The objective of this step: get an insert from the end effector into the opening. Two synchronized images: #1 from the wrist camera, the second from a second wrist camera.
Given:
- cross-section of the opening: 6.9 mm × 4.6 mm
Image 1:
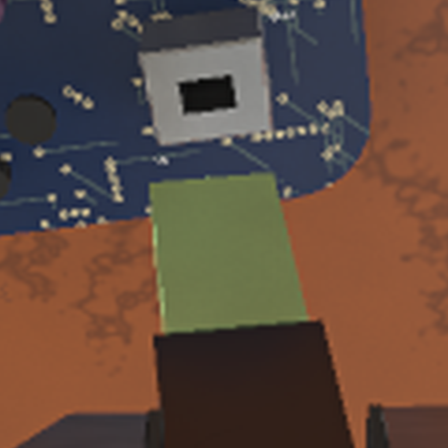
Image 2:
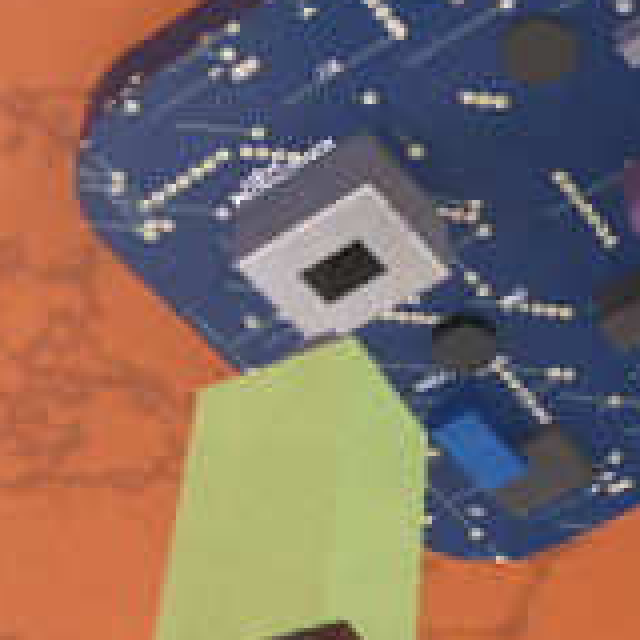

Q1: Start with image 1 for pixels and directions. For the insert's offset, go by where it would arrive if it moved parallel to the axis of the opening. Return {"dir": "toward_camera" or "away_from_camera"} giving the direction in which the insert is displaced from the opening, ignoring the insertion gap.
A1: {"dir": "away_from_camera"}
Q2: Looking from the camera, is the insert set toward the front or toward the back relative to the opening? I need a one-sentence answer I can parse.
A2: It is set toward the back.
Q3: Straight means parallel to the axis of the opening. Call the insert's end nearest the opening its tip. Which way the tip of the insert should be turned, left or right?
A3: It should be turned to the right.
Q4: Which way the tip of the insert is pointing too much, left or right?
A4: It points too much to the left.
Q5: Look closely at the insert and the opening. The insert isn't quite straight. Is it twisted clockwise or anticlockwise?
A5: clockwise
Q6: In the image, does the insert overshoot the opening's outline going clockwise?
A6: Yes.
